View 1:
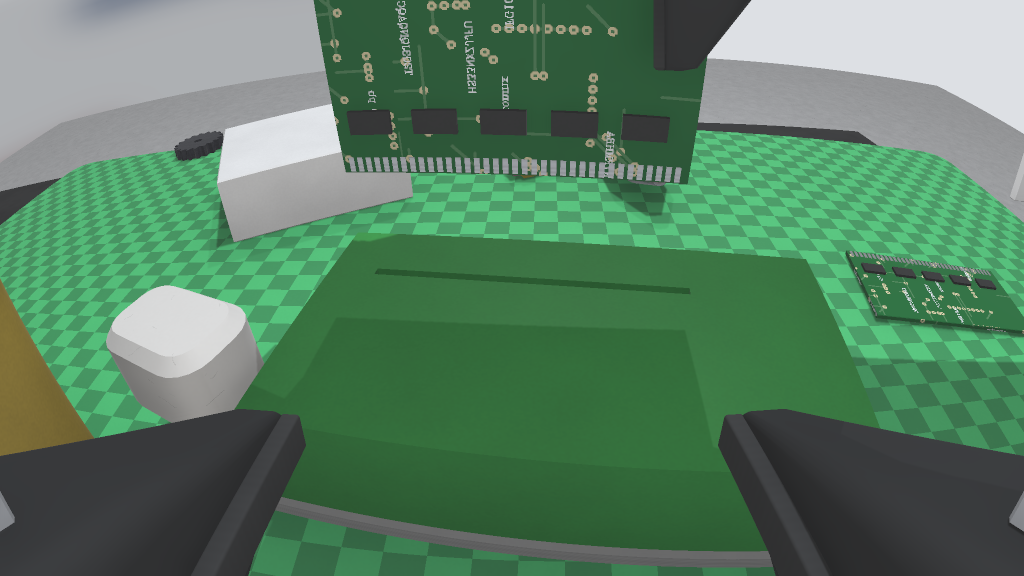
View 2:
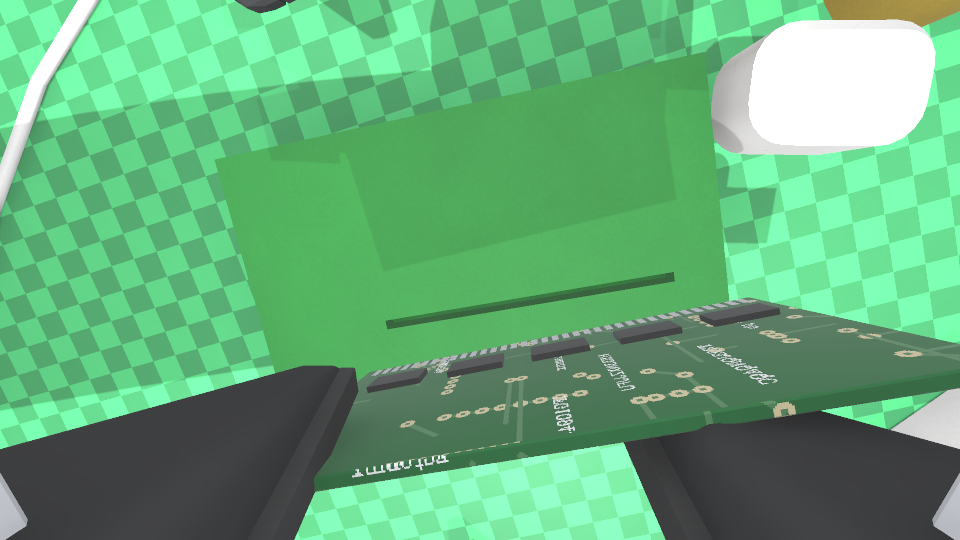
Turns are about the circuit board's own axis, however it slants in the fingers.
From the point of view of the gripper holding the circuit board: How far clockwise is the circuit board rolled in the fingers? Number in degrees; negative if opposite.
-13
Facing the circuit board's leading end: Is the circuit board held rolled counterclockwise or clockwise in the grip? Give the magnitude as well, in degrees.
13° clockwise
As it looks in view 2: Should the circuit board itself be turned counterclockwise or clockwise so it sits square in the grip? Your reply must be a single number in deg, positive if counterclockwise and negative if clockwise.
-13
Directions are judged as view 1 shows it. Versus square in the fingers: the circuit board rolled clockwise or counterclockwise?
Counterclockwise
